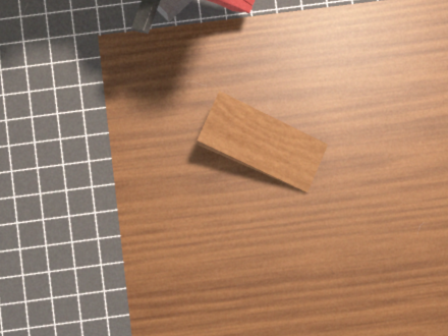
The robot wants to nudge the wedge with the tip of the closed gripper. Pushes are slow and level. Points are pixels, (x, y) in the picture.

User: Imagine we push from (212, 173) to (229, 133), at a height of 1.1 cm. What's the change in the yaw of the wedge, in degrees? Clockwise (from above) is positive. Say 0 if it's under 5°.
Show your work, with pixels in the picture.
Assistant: In the picture, it goes mostly up.
The center of mass is at (248, 136).
The push's line passes left of the center of mass.
Pushing up, left of the center of mass, turns it clockwise.
Answer: 23
